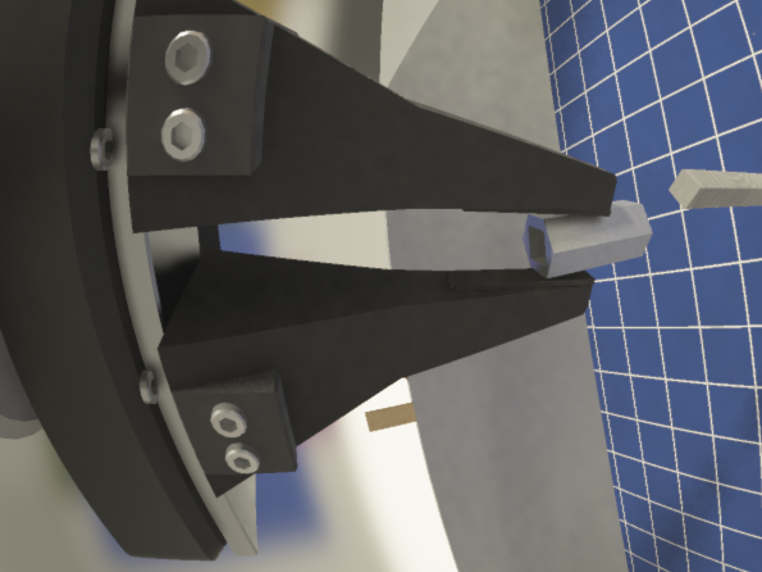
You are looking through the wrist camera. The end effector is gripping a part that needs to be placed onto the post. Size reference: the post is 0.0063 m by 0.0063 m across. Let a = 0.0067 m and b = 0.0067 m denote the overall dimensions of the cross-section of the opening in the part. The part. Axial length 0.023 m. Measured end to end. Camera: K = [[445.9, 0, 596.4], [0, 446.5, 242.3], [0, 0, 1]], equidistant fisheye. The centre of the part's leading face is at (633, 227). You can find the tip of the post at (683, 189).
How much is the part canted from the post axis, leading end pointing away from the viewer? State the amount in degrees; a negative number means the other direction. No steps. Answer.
-5
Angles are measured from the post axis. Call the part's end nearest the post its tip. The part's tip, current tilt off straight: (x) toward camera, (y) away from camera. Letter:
x
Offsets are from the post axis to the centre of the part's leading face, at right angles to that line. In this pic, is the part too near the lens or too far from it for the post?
Too far
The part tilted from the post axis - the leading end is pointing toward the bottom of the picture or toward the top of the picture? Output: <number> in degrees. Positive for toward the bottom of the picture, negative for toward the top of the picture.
-5
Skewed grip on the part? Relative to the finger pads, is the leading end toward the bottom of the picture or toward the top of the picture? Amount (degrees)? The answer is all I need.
9° up
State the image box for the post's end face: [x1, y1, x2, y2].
[668, 168, 700, 209]
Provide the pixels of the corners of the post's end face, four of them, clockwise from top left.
(683, 168), (700, 188), (684, 209), (668, 189)
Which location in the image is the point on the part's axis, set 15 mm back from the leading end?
(574, 238)
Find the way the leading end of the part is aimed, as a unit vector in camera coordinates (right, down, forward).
[0.83, -0.17, 0.54]
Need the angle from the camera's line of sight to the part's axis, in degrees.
52
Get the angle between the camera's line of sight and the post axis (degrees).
40
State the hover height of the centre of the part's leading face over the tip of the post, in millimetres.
8.1
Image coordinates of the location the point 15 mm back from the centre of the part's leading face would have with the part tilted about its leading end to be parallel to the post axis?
(577, 232)
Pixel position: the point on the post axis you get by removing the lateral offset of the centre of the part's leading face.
(657, 189)
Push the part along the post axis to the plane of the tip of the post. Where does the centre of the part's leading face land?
(659, 225)
